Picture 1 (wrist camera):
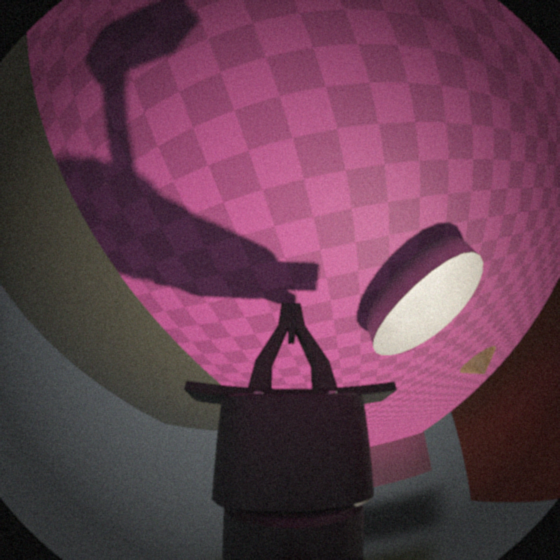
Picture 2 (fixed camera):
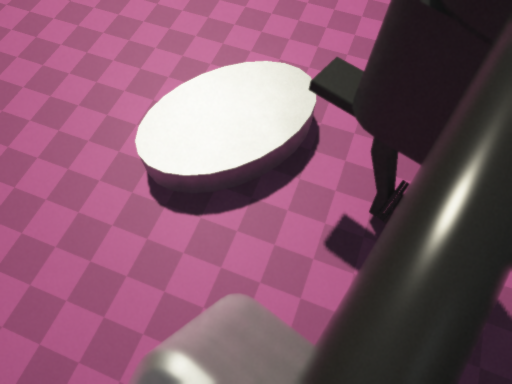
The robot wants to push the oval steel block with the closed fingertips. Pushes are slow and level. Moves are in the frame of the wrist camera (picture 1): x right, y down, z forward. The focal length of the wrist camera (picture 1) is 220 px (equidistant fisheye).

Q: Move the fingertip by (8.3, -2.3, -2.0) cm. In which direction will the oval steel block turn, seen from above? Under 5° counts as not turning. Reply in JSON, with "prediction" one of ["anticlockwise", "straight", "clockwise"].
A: {"prediction": "clockwise"}

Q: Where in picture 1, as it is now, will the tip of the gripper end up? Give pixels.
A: (413, 272)

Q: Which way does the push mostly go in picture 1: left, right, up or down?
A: right

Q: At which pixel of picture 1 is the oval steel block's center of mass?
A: (423, 302)
